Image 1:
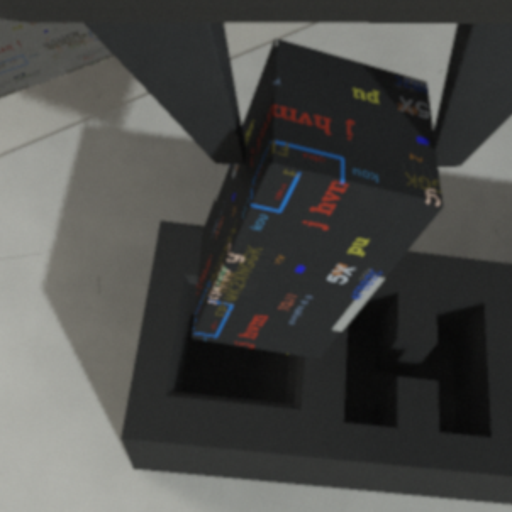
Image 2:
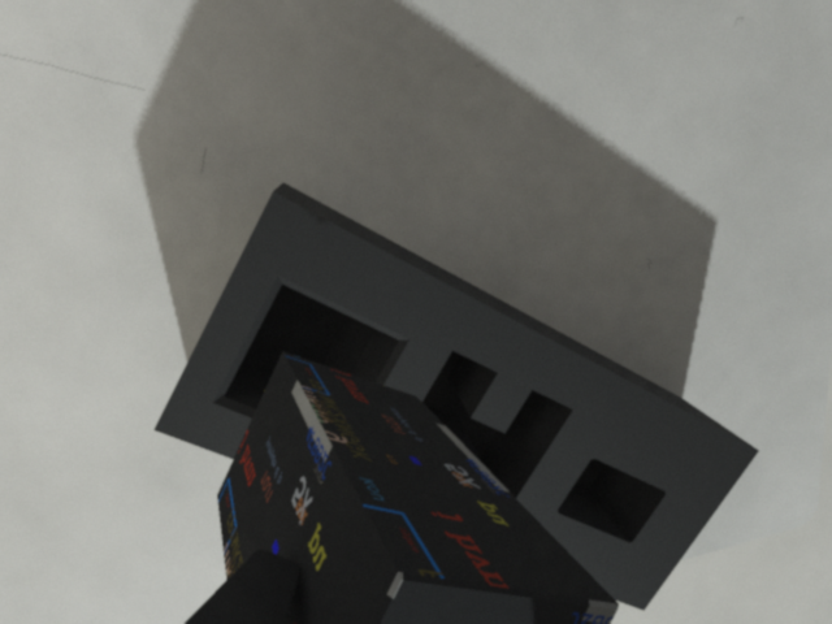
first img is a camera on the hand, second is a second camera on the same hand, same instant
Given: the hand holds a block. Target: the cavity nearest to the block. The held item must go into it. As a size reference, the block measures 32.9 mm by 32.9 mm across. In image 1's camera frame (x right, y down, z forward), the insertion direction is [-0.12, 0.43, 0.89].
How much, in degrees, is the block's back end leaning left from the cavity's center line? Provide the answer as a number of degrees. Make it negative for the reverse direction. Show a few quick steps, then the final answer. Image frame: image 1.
Tip at (259, 293)
50 mm back along its center line: (326, 172)
If it were straight, that would be at (278, 185)
The difference has a component of 46.9 px right
At about 4.96 px/mm, that's 46.9 / 4.96 = 9.5 mm
Its back end leans asin(9.5 / 50) = 11° that way, so its tip points left
Final answer: -11

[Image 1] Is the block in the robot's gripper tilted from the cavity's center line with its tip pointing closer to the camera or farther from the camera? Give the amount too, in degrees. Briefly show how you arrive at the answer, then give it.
Tip at (259, 293)
50 mm back along its center line: (326, 172)
If it were straight, that would be at (278, 185)
The difference has a component of 25.1 px farther from the camera
At about 4.08 px/mm, that's 25.1 / 4.08 = 6.2 mm
Its back end leans asin(6.2 / 50) = 7° that way, so its tip points closer to the camera
Final answer: Closer, 7°

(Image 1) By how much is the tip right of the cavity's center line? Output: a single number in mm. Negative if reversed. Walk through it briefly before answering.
Tip at (259, 293), cavity at (240, 339)
Gap along the axis ≈ 35.8 mm
Pushed straight in, it lands at (250, 343)
Its miss has a component of 9.9 px right
Scale that way ≈ 3.26 px/mm
Offset = 9.9 / 3.26 = 3.0 mm
Final answer: 3.0

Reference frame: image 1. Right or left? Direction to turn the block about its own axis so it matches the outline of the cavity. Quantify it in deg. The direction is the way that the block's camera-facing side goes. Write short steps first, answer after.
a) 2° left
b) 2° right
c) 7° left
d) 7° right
Across its tip, its midline runs from (198, 282) to (316, 304)
Matched to the cavity, that would run from (199, 280) to (316, 306)
So it's rolled about 2° right
Final answer: a

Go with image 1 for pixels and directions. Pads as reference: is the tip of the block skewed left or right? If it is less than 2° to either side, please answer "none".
Left
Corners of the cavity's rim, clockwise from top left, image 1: (189, 281), (302, 294), (294, 402), (173, 389)
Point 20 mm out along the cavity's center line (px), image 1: (244, 313)
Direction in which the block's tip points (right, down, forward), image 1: [-0.32, 0.50, 0.81]
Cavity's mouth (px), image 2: (312, 370)
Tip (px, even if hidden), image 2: (321, 441)
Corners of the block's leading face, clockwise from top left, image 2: (283, 353), (413, 396), (354, 518), (219, 492)
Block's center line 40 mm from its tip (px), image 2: (382, 564)
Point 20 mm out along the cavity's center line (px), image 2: (311, 401)
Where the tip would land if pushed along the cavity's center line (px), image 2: (321, 377)

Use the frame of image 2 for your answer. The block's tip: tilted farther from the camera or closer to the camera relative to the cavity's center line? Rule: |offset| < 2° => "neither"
neither

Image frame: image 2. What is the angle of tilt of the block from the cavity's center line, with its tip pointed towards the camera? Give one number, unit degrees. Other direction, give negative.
-1
